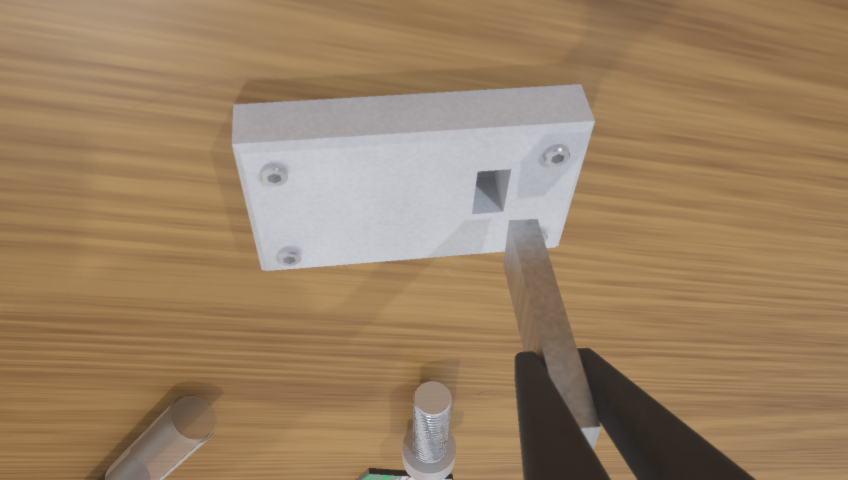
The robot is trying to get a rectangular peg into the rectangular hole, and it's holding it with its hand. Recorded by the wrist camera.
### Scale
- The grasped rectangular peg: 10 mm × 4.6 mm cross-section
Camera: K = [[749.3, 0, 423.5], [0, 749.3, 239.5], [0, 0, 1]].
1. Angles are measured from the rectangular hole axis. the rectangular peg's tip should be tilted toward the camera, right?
yes
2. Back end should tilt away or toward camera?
away
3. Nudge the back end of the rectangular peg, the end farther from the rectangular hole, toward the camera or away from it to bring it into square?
Away from it
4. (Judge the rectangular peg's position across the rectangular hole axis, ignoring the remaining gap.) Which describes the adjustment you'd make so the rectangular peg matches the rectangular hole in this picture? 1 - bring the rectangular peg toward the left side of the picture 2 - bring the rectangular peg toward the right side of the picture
1
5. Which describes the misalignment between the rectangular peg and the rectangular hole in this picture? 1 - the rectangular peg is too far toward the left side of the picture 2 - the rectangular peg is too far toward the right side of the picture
2
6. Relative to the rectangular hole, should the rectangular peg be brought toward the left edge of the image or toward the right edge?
It should be brought toward the left edge.
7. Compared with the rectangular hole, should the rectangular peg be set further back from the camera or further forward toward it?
Further forward
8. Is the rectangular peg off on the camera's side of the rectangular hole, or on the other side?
the other side
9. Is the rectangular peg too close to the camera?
No.
